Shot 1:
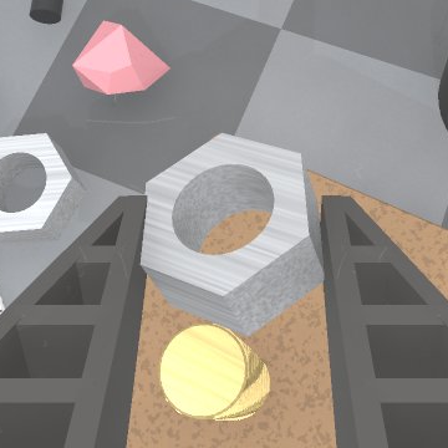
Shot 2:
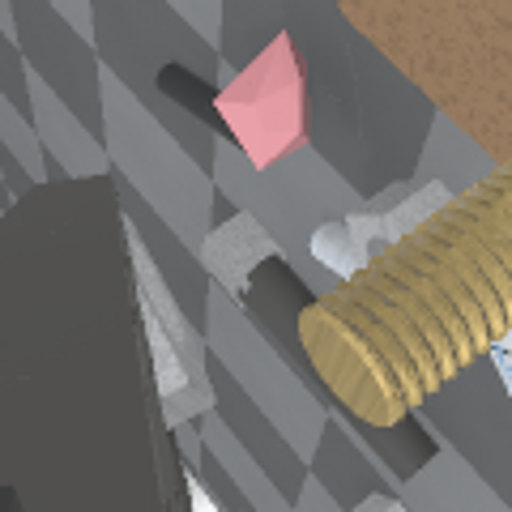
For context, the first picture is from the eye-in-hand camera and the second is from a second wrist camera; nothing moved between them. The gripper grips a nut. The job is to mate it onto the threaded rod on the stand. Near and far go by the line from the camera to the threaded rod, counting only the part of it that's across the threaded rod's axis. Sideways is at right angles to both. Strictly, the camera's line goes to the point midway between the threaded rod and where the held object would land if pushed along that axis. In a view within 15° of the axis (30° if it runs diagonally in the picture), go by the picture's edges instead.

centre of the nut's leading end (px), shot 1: (245, 252)
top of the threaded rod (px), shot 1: (202, 369)
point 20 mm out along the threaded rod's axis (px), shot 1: (182, 361)
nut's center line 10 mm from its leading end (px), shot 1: (229, 220)
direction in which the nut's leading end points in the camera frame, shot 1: [0.26, 0.66, 0.71]
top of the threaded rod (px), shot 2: (342, 370)
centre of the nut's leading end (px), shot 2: (157, 292)
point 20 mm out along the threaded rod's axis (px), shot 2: (199, 479)
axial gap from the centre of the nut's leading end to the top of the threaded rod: 11.1 mm
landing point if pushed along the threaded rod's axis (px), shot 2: (232, 241)
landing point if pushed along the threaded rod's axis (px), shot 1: (251, 264)

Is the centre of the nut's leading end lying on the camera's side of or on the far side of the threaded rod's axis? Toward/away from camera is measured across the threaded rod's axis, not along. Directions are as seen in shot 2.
far side

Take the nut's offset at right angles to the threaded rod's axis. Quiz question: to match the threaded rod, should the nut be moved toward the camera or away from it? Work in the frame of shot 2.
Toward it

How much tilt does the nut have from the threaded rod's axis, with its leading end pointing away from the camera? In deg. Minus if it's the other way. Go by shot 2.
-20

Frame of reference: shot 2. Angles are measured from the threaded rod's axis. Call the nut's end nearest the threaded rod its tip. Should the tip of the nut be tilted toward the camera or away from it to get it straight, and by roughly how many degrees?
Away from the camera, 20°

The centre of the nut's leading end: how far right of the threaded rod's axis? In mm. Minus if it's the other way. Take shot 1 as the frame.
8.4

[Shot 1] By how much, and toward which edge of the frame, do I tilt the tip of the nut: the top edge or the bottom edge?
19° toward the top edge

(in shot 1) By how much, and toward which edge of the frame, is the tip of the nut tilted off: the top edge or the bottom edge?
19° toward the bottom edge

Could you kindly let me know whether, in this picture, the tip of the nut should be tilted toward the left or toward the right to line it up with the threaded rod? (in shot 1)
The tip should be tilted toward the left.
